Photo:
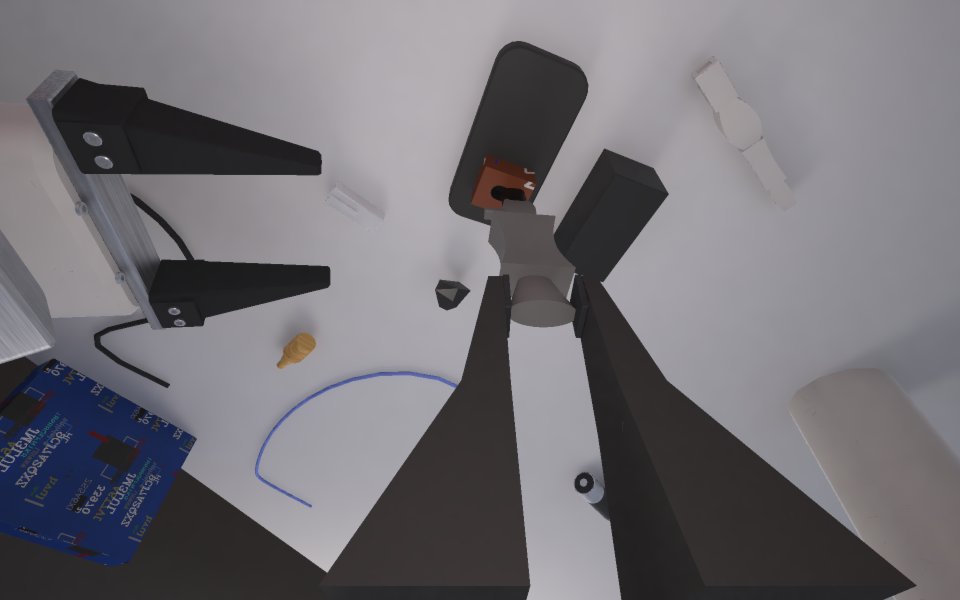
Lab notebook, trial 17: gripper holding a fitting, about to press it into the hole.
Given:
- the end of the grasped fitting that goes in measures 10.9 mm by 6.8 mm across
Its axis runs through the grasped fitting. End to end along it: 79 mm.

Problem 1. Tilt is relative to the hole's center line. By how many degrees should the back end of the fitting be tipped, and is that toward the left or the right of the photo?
5°, toward the left.
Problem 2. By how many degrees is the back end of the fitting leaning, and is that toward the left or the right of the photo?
5°, toward the right.
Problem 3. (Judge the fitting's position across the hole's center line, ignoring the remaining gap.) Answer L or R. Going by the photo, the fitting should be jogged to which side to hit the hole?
L
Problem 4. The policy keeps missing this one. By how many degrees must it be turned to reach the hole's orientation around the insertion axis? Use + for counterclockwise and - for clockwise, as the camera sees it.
-13°
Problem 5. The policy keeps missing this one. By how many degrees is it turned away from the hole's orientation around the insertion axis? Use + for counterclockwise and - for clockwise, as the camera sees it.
13°
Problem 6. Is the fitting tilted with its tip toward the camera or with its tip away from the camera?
It's tilted 3° with its tip away from the camera.
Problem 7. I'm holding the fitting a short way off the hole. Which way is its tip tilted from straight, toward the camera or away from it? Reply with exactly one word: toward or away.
away
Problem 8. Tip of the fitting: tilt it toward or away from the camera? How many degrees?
Toward, 3°
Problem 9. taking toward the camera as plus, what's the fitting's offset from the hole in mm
+0.9 mm
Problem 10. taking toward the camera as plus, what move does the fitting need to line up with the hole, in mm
-0.9 mm
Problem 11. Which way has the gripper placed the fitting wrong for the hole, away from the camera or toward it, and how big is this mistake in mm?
Toward the camera, 0.9 mm.
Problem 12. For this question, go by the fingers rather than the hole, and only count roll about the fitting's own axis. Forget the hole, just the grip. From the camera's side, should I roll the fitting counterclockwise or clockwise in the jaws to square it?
counterclockwise
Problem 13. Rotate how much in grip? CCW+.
+7°
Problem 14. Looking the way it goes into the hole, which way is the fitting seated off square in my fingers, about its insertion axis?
Clockwise
